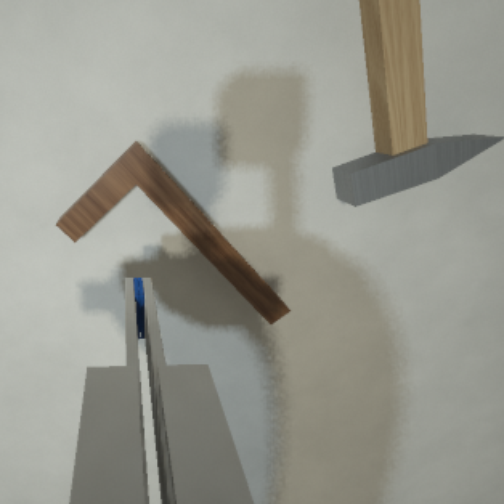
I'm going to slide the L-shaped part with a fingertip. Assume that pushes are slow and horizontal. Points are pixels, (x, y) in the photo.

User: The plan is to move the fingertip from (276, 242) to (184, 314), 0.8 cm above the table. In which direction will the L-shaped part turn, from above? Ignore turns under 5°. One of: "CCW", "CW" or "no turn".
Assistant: CW
